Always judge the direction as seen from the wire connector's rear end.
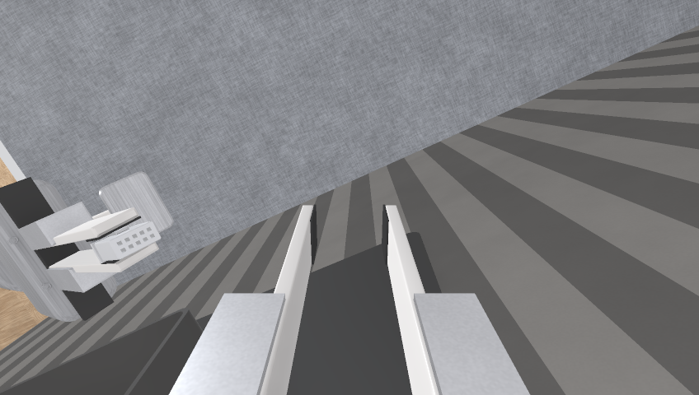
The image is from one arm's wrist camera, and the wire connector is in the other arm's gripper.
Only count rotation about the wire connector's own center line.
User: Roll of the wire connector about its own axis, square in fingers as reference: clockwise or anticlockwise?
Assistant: anticlockwise
